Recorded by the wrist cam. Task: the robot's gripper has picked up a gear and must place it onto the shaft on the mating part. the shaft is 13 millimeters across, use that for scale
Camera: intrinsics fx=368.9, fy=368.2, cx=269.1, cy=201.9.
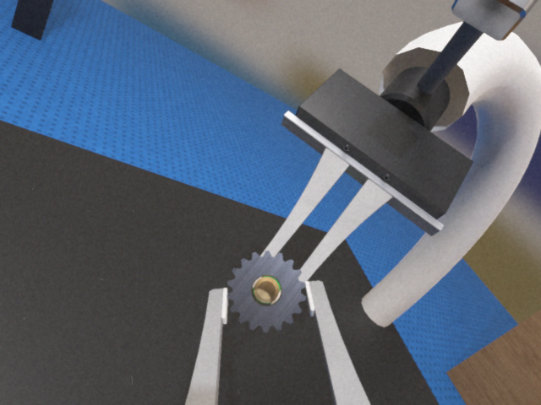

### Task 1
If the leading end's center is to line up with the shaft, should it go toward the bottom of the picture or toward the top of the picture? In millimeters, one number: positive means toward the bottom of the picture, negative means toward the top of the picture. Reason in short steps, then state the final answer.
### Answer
Leading end at [266, 290], shaft at [266, 289]
Gap along the axis ≈ 9.4 mm
Pushed straight on, it lands at [266, 290]
Its miss has a component of 0.2 px toward the bottom of the picture
Scale that way ≈ 2.04 px/mm
Offset = 0.2 / 2.04 = 0.1 mm
So: -0.1
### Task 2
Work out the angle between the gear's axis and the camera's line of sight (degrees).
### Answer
0 degrees
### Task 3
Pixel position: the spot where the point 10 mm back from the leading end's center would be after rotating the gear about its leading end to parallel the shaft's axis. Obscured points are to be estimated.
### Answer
[266, 290]
